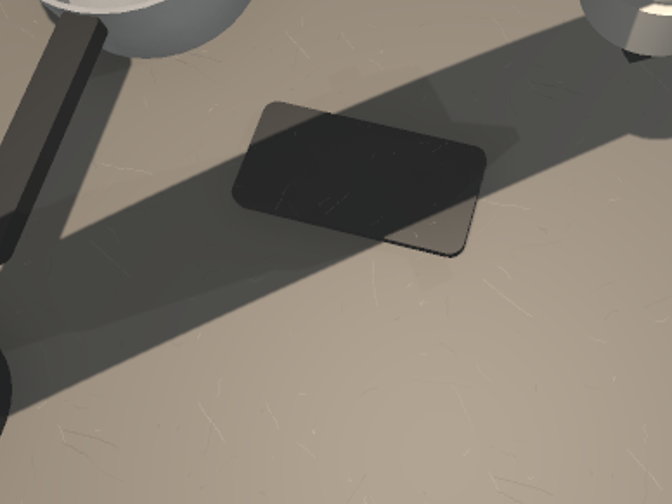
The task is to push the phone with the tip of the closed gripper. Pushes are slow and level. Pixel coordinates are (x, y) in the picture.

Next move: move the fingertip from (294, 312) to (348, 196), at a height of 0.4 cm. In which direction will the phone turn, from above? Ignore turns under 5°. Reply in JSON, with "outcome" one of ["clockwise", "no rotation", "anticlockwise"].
{"outcome": "no rotation"}

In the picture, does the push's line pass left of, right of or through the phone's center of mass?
Through it

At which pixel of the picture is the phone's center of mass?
(360, 176)
